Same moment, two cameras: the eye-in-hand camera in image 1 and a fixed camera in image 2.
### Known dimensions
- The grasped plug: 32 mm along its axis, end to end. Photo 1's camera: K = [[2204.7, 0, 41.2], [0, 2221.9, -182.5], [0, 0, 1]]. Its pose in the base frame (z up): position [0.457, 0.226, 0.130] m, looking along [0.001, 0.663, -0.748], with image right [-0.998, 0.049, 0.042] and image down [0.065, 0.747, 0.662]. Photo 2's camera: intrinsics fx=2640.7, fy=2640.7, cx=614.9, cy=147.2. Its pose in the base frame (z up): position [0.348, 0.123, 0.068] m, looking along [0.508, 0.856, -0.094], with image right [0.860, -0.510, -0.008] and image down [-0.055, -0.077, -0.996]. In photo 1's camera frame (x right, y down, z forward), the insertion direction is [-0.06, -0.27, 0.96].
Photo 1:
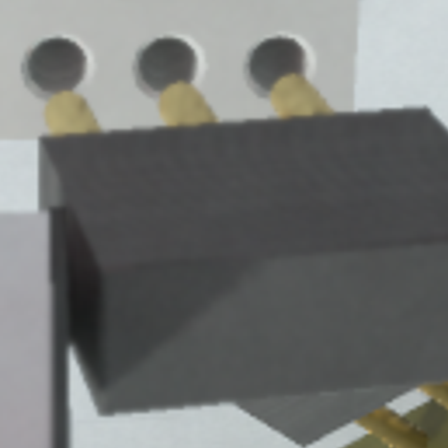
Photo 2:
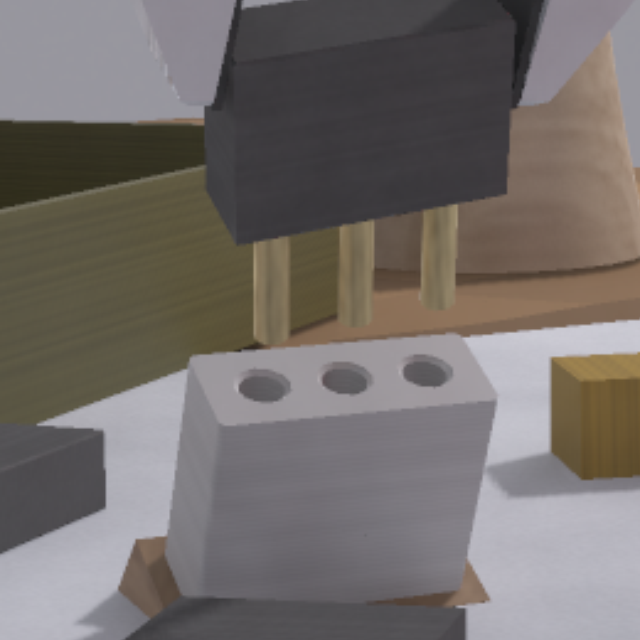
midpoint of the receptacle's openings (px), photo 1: (169, 67)
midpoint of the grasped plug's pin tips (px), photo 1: (180, 103)
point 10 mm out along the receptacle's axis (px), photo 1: (185, 123)
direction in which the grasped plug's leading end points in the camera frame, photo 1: [-0.19, -0.26, 0.95]
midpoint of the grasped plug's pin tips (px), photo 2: (355, 317)
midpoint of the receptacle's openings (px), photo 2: (345, 377)
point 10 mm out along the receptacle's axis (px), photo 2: (359, 287)
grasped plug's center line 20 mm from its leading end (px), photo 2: (358, 133)
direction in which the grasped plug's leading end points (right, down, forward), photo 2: [-0.07, 0.84, 0.54]
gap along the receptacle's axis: 6.8 mm
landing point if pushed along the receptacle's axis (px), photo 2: (345, 378)
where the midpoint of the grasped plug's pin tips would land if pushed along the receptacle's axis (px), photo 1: (169, 66)
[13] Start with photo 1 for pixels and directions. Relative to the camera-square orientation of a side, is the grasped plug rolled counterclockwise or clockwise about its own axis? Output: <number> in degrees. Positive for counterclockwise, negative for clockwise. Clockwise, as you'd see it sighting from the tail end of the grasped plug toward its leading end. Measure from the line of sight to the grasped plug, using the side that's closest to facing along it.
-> -31
